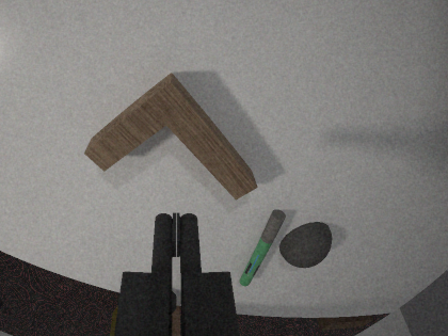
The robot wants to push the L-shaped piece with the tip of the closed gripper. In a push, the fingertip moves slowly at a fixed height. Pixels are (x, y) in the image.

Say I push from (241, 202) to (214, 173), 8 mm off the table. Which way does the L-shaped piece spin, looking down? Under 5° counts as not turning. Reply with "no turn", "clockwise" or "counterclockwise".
no turn
